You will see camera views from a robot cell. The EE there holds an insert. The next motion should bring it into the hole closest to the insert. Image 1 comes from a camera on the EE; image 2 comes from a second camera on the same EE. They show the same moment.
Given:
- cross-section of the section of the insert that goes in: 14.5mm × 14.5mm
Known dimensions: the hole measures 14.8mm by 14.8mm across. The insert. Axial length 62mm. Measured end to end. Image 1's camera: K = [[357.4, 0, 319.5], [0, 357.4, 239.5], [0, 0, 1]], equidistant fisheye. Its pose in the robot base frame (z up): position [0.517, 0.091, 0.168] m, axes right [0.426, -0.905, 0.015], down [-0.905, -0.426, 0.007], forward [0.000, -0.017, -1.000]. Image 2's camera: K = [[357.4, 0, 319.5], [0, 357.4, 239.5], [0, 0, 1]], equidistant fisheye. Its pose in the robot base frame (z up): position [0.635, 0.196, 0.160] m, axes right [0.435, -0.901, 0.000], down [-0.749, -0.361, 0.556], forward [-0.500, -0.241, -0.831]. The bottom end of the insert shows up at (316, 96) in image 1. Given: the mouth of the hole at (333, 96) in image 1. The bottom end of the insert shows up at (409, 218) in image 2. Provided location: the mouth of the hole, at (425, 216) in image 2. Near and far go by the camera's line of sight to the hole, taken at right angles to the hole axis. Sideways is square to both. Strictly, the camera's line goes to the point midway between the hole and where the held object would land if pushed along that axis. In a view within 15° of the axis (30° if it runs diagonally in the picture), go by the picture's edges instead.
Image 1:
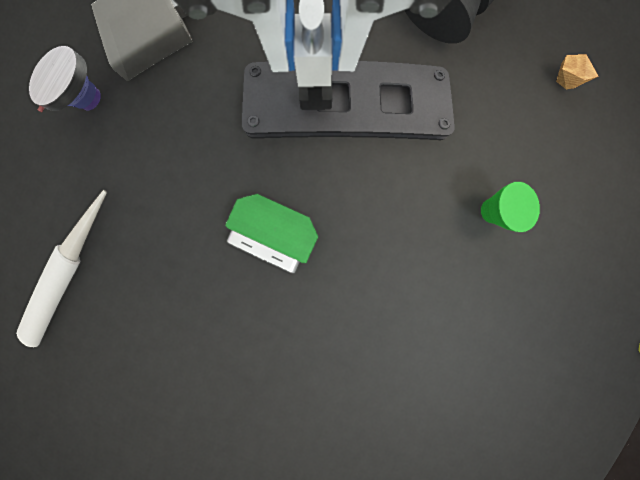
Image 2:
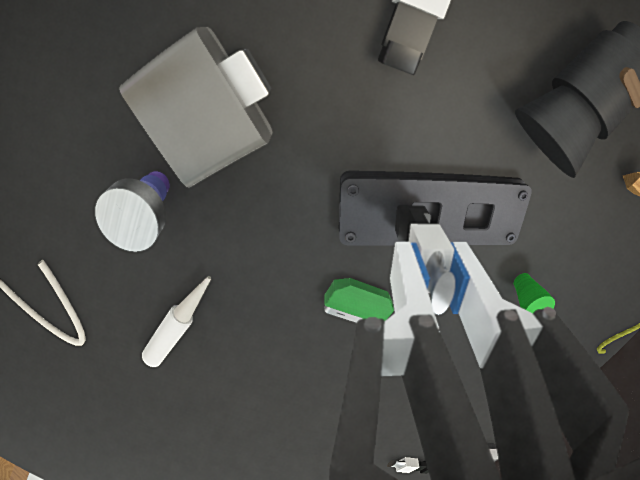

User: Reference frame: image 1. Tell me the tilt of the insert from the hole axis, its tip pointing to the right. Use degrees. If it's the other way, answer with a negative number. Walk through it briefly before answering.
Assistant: Tip at (316, 96)
50 mm back along its center line: (312, 30)
If it were straight, that would be at (316, 41)
The difference has a component of 5.2 px to the left
At about 2.98 px/mm, that's 5.2 / 2.98 = 1.7 mm
Its tail end leans asin(1.7 / 50) = 2° that way, so its tip points to the right
Final answer: 2
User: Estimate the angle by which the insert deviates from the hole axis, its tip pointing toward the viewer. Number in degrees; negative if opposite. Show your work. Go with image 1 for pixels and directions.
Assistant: If it were straight, the insert would be seen about 23° from end-on
It's seen about 28° from end-on
Its tail end leans 28 - 23 = 5° away from the viewer, so its tip points toward the viewer
Final answer: 5
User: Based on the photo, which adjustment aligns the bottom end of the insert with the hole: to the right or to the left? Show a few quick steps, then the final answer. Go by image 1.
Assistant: Tip at (316, 96), hole at (333, 96)
Gap along the axis ≈ 1.0 mm
Pushed straight in, it lands at (316, 97)
Its miss has a component of 17.2 px to the left
Scale that way ≈ 2.15 px/mm
Offset = 17.2 / 2.15 = 8.0 mm
Final answer: Right
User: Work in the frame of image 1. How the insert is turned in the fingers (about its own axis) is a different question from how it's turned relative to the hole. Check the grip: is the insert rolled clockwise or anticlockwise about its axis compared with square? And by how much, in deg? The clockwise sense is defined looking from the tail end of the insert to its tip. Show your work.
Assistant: Across its tip, its midline runs from (301, 97) to (330, 96)
Square in the fingers, that would run from (301, 97) to (330, 96)
So it's rolled about 0°
Final answer: 0 degrees
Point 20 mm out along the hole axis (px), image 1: (335, 78)
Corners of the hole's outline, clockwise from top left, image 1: (317, 82), (348, 82), (349, 111), (317, 110)
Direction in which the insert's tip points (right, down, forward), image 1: [0.01, 0.09, 1.00]
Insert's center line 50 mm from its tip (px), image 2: (435, 274)
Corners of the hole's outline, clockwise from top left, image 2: (412, 202), (441, 203), (436, 229), (409, 228)
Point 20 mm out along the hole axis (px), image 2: (435, 238)
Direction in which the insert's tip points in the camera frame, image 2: [0.03, -0.47, 0.88]
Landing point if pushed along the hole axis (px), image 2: (409, 217)
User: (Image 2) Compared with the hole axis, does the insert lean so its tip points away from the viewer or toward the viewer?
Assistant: Away
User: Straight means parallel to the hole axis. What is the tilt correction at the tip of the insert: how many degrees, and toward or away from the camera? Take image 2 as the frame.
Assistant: 6° toward the camera
